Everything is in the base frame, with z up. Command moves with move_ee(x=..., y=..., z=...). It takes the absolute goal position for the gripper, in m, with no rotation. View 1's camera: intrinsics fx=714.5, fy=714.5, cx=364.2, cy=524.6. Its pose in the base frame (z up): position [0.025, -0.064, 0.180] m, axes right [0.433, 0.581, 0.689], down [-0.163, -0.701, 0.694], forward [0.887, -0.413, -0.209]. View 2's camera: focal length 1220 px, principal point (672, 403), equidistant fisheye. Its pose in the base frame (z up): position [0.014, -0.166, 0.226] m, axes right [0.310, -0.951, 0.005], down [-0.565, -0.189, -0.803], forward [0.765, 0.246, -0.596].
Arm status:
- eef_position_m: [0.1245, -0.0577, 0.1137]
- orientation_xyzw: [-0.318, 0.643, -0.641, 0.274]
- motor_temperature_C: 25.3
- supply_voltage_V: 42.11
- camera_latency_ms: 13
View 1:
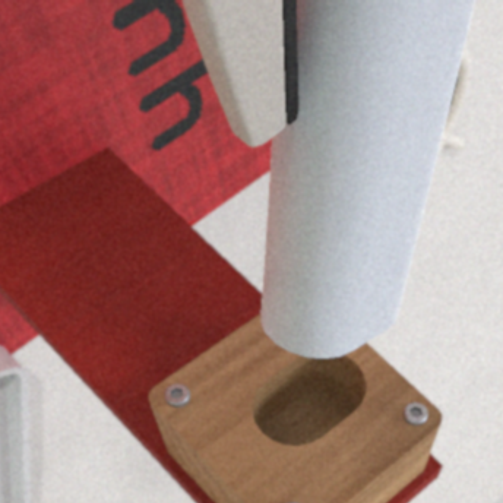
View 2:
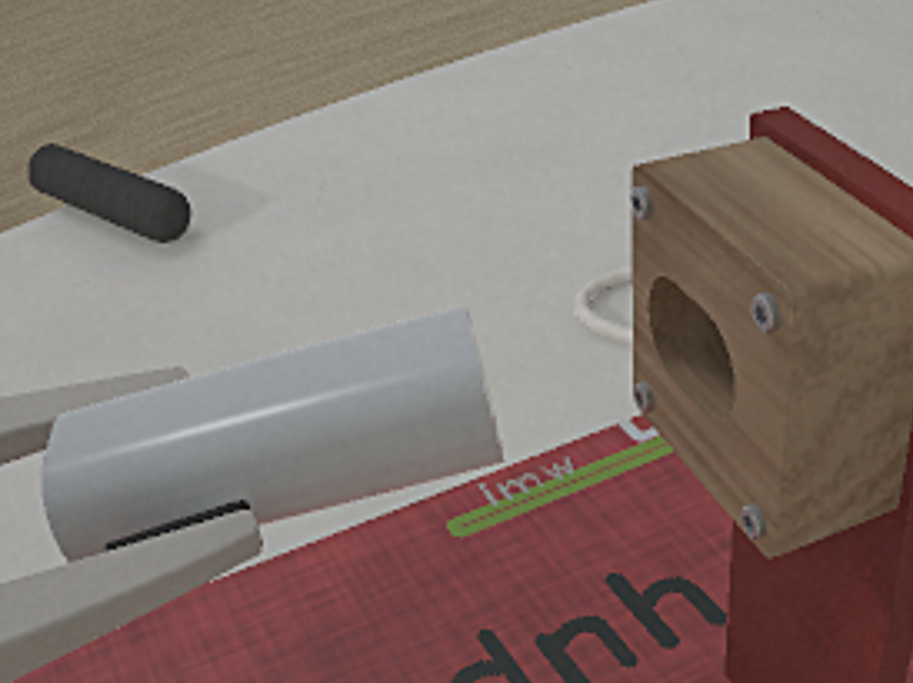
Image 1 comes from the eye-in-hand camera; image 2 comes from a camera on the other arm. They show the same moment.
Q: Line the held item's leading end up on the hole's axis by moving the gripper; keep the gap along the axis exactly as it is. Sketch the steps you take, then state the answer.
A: Now at [0.1245, -0.0577, 0.1137]
Move by [-0.0001, -0.0001, -0.0049]
x: 0.1245 - 0.0001 = 0.1244
y: -0.0577 - 0.0001 = -0.0578
z: 0.1137 - 0.0049 = 0.1088
Answer: move_ee(x=0.1244, y=-0.0578, z=0.1088)

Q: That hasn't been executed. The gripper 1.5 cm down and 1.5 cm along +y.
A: move_ee(x=0.1245, y=-0.0427, z=0.0987)
